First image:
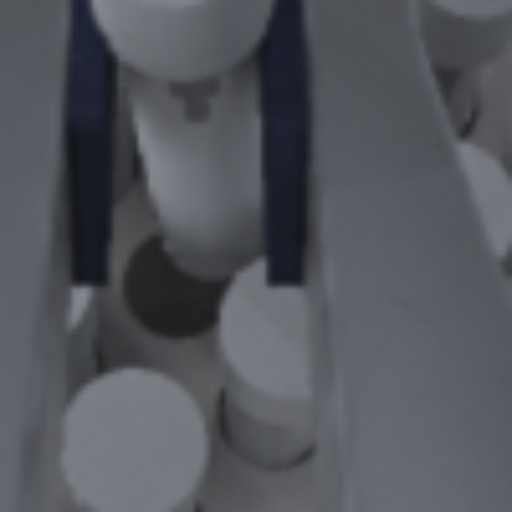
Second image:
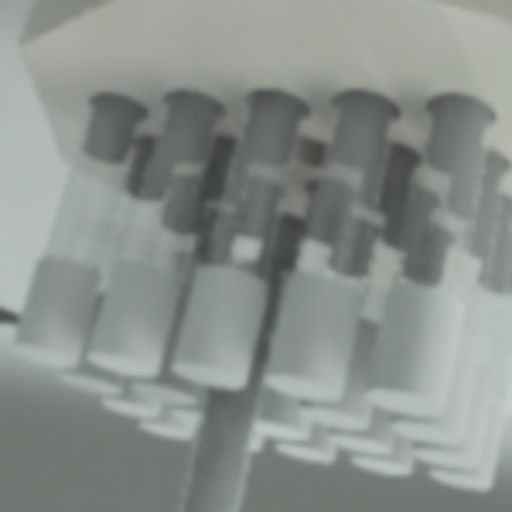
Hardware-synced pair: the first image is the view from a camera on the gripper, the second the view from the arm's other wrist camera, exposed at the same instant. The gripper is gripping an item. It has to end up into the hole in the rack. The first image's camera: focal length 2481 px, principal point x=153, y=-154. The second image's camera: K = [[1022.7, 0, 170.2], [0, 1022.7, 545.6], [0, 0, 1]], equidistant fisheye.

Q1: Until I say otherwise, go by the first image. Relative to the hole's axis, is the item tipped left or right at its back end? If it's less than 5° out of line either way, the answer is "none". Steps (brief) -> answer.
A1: Leading end at x=212, y=229
50 mm back along its center line: x=190, y=52
If it were straight, that would be at x=220, y=50
The difference has a component of 29.7 px left
At about 16.81 px/mm, that's 29.7 / 16.81 = 1.8 mm
Its back end leans asin(1.8 / 50) = 2° that way, so its leading end points right
=> none
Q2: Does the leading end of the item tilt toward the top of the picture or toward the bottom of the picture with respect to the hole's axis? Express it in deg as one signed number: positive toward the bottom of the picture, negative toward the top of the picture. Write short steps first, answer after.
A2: Leading end at x=212, y=229
50 mm back along its center line: x=190, y=52
If it were straight, that would be at x=220, y=50
The difference has a component of 1.4 px toward the bottom of the picture
At about 16.2 px/mm, that's 1.4 / 16.2 = 0.1 mm
Its back end leans asin(0.1 / 50) = 0° that way
=> 0
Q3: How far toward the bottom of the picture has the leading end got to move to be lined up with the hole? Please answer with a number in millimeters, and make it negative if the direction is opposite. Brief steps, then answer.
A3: Leading end at x=212, y=229, hole at x=178, y=283
Gap along the axis ≈ 20.4 mm
Pushed straight in, it lands at x=210, y=279
Its miss has a component of 4.0 px toward the top of the picture
Scale that way ≈ 11.59 px/mm
Offset = 4.0 / 11.59 = 0.3 mm
=> +0.3
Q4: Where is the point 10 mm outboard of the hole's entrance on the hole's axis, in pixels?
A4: x=177, y=260
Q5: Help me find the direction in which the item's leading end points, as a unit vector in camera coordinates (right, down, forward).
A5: [0.05, 0.35, 0.93]
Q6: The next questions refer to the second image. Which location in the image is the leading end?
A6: x=261, y=264
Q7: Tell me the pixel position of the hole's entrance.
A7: x=308, y=151
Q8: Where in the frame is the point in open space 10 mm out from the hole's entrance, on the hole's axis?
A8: x=294, y=208
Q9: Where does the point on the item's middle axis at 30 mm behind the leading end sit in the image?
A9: x=220, y=458
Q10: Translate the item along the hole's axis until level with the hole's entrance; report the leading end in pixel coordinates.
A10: x=290, y=147
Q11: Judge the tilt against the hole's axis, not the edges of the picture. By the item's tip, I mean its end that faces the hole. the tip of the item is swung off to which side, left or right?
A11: left
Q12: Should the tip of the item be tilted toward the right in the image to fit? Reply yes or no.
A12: yes
